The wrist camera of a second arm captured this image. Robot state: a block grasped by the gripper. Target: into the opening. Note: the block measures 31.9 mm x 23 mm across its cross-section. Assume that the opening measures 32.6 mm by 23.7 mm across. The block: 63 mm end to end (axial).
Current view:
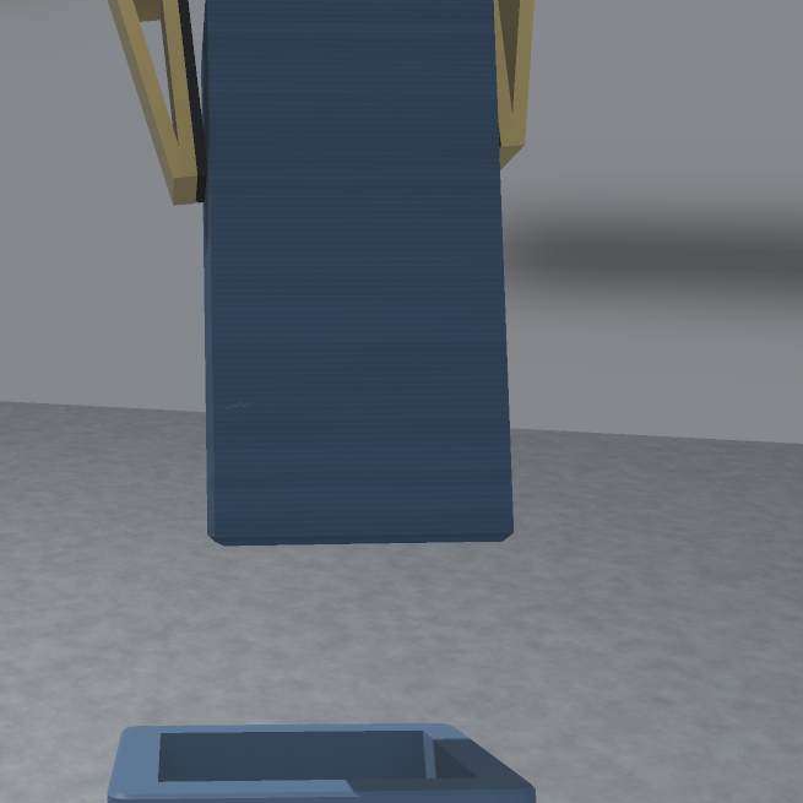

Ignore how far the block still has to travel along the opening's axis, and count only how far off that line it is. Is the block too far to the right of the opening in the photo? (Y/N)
Y
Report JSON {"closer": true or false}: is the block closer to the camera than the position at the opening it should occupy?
{"closer": false}
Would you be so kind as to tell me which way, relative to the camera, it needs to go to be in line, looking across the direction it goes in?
Toward the camera
